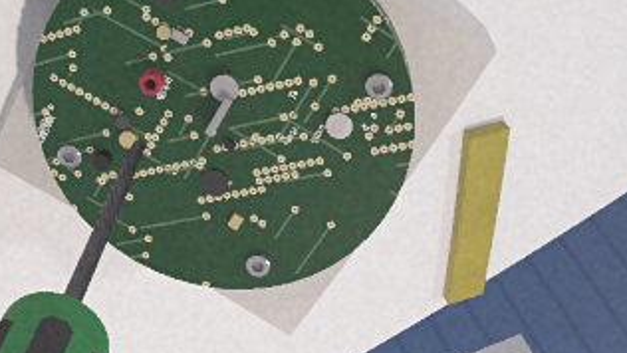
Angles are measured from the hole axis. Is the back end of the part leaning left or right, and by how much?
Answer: Right, 5°
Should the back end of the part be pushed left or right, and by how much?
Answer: Left, 5°
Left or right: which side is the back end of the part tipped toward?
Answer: Right
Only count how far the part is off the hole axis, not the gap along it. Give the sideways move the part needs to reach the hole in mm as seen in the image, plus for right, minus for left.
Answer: -5.3 mm
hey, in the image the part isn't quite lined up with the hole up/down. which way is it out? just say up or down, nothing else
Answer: down
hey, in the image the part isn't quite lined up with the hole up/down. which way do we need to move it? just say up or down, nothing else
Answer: up
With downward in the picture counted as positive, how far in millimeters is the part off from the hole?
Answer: +2.0 mm
